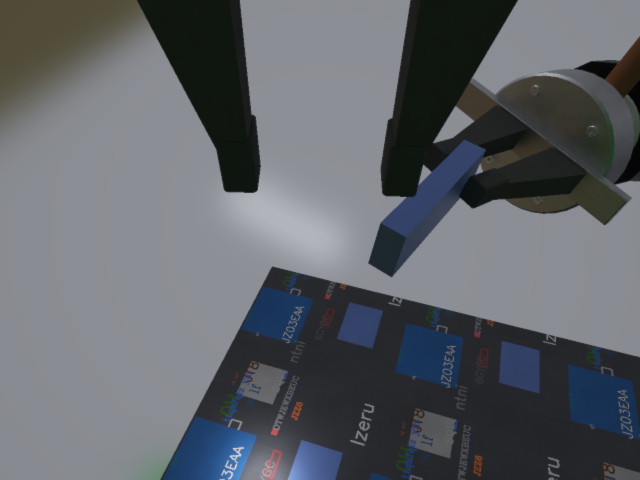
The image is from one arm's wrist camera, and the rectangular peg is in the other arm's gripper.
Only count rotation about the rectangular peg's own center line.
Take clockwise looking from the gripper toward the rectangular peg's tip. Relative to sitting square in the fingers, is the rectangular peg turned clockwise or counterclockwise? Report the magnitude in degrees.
clockwise, 6°

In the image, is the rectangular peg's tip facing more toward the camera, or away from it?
toward

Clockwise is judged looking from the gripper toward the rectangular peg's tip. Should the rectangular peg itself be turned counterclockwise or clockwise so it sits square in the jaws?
counterclockwise
